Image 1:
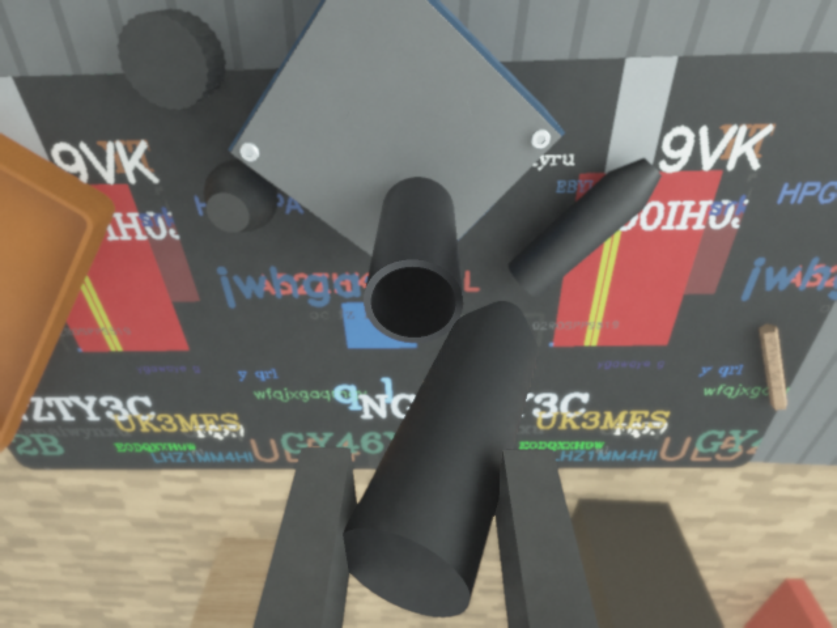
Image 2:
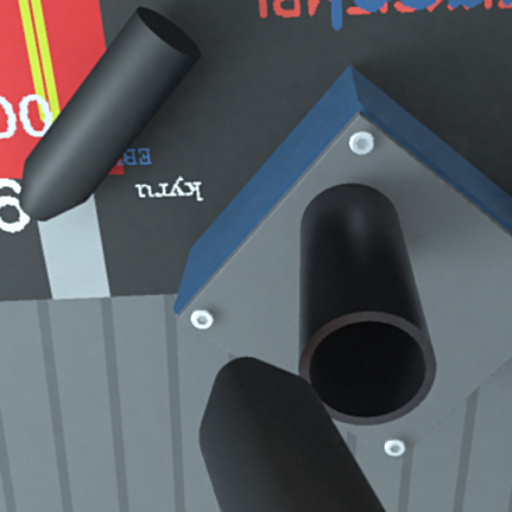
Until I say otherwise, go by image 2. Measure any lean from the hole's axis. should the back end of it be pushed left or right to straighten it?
left
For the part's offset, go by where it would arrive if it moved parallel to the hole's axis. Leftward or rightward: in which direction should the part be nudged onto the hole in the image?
Rightward
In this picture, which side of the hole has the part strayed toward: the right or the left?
It has strayed toward the left.
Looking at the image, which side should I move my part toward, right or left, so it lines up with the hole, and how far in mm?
Right, 26.0 mm
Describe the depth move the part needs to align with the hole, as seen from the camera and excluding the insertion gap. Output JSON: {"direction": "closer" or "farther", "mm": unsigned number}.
{"direction": "farther", "mm": 1.1}
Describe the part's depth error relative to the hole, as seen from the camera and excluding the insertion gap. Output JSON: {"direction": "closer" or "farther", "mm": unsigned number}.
{"direction": "closer", "mm": 1.1}
